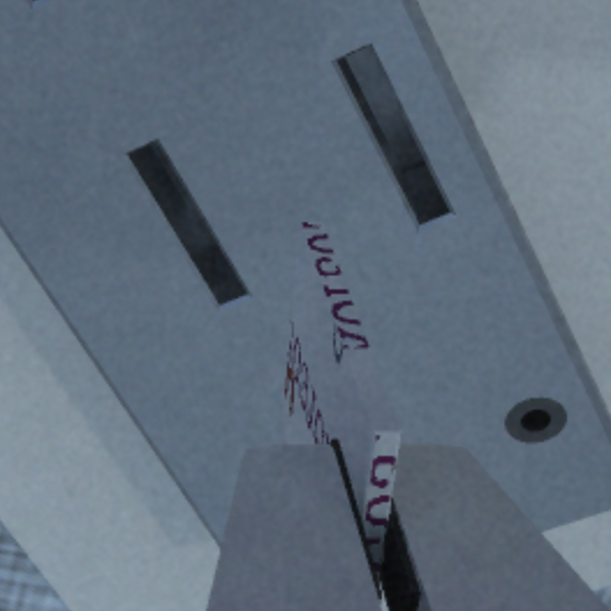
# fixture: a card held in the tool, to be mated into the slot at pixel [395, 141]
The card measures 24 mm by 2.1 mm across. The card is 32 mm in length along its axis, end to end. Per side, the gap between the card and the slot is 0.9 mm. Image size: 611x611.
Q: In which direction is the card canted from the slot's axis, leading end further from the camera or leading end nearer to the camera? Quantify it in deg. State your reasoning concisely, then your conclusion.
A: If it were straight, the card would be seen about 38° from end-on
It's seen about 36° from end-on
Its back end leans 38 - 36 = 2° nearer to the camera, so its leading end points further from the camera
=> Further, 2°

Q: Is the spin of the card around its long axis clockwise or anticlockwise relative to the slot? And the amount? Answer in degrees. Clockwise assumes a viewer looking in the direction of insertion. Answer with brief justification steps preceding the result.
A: Across its leading end, its midline runs from x=290, y=324 to x=311, y=324
Matched to the slot, that would run from x=291, y=328 to x=310, y=320
So it's rolled about 29° clockwise
=> Clockwise, 29°

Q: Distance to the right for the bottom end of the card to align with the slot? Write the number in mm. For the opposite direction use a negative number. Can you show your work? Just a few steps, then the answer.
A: Leading end at x=300, y=324, slot at x=395, y=141
Gap along the axis ≈ 34.5 mm
Pushed straight in, it lands at x=269, y=146
Its miss has a component of 123.6 px to the left
Scale that way ≈ 8.61 px/mm
Offset = 123.6 / 8.61 = 14.4 mm
=> 14.4

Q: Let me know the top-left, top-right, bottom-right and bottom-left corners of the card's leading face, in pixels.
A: x=299, y=220, x=321, y=220, x=301, y=420, x=281, y=420

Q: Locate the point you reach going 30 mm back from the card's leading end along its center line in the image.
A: x=366, y=534

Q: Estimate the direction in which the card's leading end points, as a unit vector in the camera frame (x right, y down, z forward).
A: [0.00, -0.49, 0.87]
